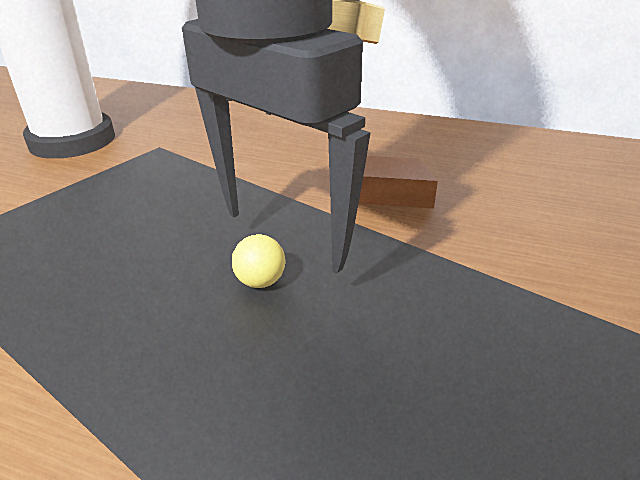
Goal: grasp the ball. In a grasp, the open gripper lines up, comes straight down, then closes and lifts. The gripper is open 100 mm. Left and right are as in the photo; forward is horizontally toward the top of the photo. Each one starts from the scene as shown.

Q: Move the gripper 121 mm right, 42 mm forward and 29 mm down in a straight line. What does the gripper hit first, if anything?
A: The table

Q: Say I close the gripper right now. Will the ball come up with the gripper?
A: No

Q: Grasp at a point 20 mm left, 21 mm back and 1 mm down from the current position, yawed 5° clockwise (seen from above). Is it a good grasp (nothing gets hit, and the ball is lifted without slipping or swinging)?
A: Yes

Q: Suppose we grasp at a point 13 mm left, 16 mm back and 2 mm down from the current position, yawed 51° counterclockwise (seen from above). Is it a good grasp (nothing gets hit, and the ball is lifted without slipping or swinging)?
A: Yes

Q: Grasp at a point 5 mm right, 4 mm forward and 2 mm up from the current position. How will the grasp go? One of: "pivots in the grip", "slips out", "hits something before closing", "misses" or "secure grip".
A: misses

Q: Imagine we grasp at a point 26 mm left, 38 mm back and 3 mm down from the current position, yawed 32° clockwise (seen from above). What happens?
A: A finger catches its edge, and pushes it aside.

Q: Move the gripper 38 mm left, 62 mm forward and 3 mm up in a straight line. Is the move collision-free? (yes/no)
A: yes

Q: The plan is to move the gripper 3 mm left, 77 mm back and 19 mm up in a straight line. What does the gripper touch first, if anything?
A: Nothing

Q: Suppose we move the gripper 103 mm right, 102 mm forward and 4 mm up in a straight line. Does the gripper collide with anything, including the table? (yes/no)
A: no

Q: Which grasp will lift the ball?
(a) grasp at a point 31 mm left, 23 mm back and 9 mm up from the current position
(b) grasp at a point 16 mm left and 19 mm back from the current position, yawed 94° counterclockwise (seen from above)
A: (b)

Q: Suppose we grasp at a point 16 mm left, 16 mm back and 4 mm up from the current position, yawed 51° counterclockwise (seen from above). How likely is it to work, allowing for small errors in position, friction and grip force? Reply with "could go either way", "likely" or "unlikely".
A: could go either way
